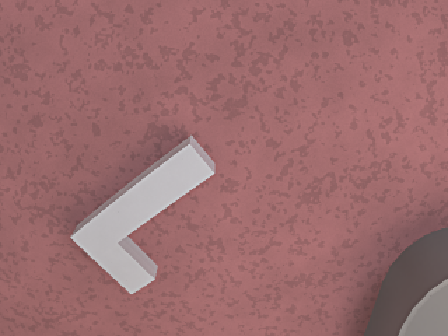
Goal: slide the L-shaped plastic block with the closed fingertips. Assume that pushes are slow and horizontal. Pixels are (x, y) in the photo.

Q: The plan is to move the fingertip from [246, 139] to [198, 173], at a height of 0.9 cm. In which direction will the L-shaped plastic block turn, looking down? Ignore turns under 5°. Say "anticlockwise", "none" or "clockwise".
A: none
